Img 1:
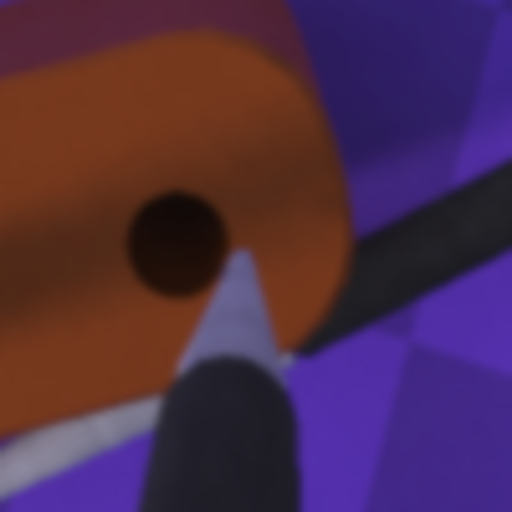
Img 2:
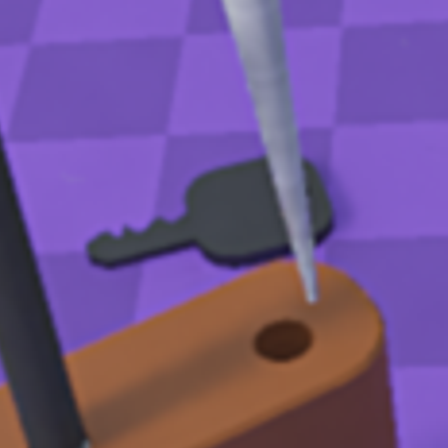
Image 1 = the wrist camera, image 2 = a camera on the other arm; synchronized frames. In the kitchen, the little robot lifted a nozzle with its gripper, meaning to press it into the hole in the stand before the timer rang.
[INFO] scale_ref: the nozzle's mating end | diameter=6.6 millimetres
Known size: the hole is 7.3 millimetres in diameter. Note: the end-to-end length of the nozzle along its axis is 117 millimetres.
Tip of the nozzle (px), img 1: [241, 260]
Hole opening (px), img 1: [177, 245]
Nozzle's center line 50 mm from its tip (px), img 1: [228, 423]
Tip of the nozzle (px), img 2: [313, 297]
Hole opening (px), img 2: [283, 340]
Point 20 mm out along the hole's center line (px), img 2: [262, 214]
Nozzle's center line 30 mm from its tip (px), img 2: [270, 87]
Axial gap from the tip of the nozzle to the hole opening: 6 mm
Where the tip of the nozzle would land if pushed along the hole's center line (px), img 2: [319, 331]
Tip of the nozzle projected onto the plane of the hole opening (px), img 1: [240, 243]

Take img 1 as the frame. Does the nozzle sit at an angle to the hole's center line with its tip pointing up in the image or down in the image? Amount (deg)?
Down, 3°

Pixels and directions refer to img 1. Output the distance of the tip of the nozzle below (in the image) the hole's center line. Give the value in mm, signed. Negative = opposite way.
0

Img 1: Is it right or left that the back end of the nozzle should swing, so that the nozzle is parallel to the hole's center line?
Right

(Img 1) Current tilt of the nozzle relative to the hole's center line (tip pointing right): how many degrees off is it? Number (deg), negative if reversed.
2

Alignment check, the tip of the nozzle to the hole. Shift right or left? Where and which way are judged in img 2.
Left
